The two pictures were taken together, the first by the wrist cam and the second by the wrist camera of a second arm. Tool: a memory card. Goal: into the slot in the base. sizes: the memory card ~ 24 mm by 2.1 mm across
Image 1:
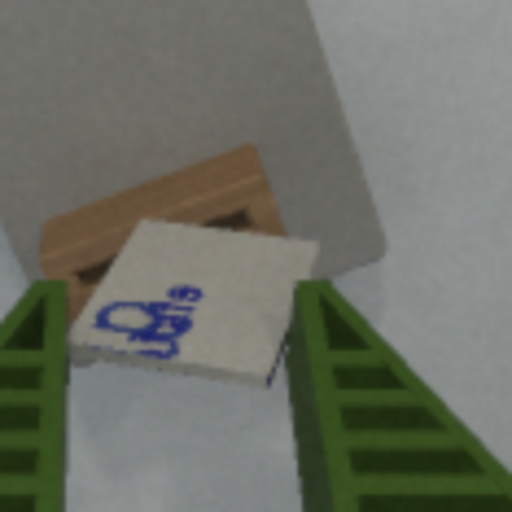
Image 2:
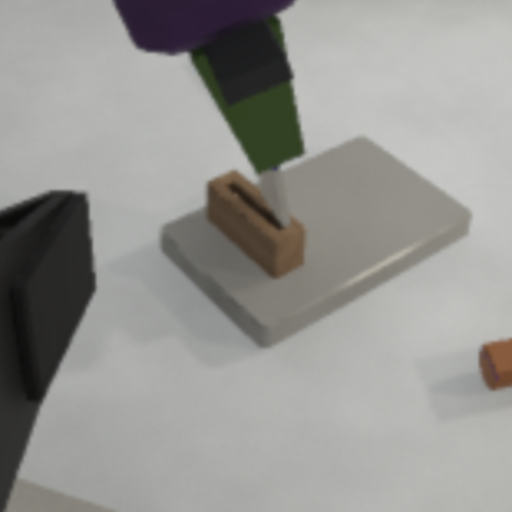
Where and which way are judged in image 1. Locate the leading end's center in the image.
(229, 236)

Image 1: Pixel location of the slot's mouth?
(162, 251)

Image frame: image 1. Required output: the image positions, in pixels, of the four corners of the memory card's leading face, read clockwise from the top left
(142, 218), (320, 241), (319, 255), (142, 232)

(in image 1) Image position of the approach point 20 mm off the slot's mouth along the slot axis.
(169, 314)

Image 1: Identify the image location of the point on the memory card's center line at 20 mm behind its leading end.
(191, 312)

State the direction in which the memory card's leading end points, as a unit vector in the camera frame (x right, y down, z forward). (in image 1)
[0.31, -0.51, 0.80]

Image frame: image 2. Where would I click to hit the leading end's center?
(276, 210)

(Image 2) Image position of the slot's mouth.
(254, 203)

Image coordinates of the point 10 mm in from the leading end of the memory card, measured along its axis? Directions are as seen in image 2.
(269, 176)

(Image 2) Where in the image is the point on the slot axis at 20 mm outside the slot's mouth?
(254, 145)

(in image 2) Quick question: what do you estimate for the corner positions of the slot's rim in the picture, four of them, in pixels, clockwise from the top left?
(224, 183), (232, 180), (285, 225), (277, 228)

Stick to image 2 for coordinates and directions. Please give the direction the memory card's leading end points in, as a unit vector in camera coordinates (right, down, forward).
[0.15, 0.92, 0.37]

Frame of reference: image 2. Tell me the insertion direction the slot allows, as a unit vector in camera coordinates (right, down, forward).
[-0.05, 0.80, 0.60]

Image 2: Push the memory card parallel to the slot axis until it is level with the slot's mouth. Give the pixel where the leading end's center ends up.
(275, 221)

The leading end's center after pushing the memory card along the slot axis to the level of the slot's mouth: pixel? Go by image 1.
(227, 226)

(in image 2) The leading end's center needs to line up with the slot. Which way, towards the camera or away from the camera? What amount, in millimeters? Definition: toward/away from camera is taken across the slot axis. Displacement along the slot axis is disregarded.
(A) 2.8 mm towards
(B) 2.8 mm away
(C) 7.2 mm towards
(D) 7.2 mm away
D

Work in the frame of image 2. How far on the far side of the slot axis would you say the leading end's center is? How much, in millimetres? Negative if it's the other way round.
-7.2

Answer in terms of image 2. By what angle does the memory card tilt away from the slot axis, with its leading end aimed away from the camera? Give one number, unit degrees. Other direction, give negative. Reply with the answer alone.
-15.7

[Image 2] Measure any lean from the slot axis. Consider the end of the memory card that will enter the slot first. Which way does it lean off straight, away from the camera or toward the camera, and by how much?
Toward the camera, 15.7°

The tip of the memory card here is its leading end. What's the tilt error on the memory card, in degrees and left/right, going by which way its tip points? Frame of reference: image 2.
10.6° right

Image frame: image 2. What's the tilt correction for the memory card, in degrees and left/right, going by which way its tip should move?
10.6° left

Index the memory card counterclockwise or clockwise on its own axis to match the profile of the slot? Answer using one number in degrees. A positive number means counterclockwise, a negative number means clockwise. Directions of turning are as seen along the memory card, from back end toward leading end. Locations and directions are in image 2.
22.1

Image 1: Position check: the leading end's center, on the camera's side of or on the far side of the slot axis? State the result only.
camera's side

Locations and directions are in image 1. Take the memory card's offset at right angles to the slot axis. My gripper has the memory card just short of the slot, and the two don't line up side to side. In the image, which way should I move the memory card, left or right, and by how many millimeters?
Left, 9.1 mm

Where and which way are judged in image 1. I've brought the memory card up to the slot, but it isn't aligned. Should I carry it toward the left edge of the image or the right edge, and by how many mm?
The left edge, 9.1 mm
